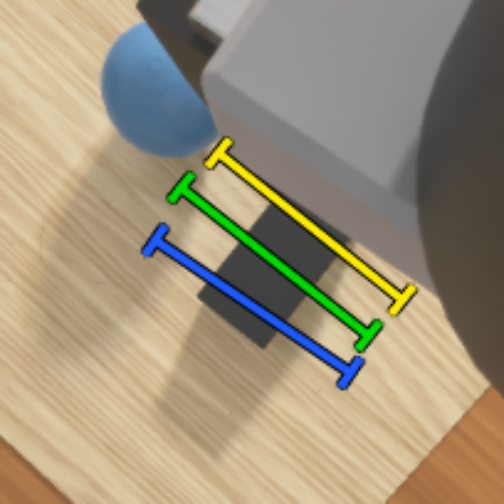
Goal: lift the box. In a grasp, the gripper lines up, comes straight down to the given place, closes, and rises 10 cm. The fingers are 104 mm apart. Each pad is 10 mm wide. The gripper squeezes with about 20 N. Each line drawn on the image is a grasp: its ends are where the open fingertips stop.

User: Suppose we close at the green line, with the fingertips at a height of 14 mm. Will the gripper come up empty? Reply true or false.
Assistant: false
